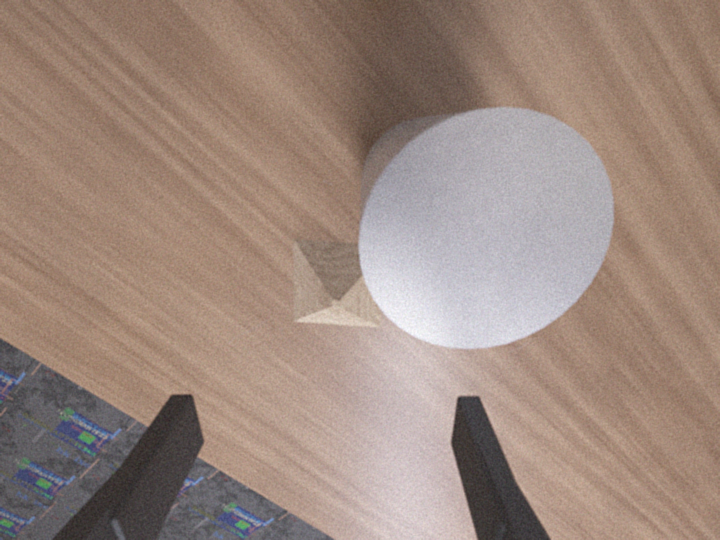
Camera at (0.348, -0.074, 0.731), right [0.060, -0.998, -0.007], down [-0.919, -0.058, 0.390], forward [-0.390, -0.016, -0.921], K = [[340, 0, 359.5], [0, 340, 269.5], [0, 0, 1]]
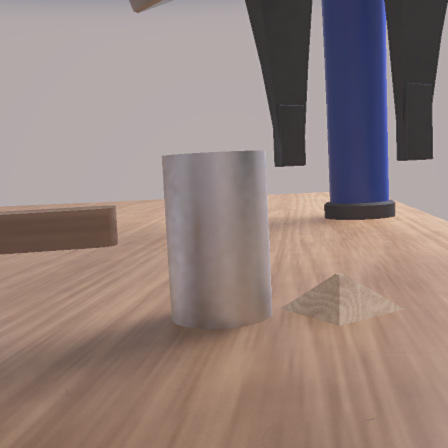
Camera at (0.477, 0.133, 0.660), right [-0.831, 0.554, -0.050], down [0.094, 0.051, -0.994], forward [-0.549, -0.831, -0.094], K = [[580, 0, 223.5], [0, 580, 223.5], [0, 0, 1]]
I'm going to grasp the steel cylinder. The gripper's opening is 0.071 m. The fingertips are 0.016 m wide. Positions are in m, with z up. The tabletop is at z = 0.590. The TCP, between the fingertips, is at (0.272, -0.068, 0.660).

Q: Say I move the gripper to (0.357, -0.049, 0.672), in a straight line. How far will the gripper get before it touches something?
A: About 0.021 m

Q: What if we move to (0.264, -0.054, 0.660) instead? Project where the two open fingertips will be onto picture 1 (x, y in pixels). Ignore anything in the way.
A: (151, 436) and (397, 438)

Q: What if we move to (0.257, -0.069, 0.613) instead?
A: (253, 357) and (420, 358)
